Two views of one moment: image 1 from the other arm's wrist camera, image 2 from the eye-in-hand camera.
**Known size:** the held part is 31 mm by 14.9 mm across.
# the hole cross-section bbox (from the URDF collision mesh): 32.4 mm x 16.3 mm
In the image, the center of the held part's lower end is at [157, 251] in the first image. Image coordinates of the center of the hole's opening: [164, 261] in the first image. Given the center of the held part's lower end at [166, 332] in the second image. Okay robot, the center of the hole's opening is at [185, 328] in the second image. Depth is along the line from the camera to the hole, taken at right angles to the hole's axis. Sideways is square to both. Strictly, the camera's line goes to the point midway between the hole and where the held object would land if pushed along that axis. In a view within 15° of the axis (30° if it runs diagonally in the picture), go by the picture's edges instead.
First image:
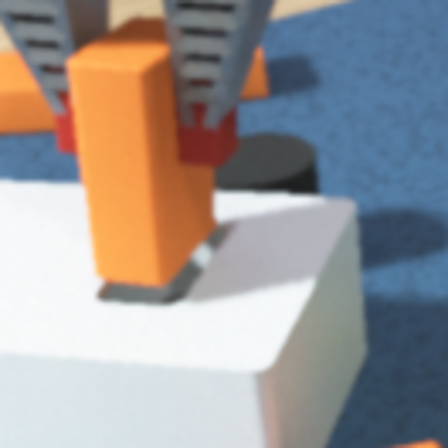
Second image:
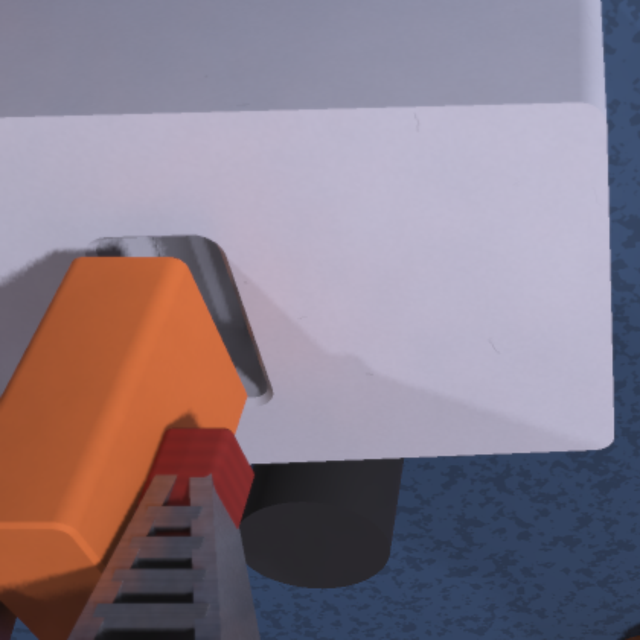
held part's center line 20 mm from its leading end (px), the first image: [148, 147]
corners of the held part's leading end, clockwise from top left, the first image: [151, 218], [216, 225], [164, 286], [94, 278]
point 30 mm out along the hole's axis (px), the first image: [137, 111]
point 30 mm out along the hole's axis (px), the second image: [117, 502]
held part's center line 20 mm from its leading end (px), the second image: [116, 454]
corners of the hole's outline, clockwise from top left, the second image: [87, 243], [212, 240], [270, 401], [161, 406]
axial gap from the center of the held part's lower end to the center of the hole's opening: 0.39 cm
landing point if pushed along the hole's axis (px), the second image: [174, 312]
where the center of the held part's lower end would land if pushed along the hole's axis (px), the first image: [161, 269]

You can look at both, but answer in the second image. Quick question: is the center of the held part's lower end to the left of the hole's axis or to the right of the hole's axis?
left

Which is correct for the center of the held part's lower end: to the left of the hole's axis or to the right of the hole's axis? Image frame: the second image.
left

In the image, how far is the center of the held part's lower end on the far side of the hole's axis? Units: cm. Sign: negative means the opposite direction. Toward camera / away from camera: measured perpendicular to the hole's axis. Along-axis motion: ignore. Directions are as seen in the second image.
-0.25

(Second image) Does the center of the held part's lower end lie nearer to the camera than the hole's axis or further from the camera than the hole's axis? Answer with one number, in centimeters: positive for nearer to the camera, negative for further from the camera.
0.25

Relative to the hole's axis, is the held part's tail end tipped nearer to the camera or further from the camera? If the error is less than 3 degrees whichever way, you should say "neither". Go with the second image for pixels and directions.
further

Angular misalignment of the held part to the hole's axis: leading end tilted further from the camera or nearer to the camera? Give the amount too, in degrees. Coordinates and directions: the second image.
6.0 degrees nearer

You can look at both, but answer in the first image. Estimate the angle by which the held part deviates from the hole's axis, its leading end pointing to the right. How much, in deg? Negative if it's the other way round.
-5.0

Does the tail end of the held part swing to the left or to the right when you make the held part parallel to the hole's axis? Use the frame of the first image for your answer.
left

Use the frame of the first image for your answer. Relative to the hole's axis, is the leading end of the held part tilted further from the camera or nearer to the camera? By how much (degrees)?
3.3 degrees nearer

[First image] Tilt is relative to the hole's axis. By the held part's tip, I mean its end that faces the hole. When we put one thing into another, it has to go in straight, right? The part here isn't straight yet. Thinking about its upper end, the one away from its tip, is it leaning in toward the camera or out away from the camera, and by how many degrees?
Out away from the camera, 3.3 degrees.
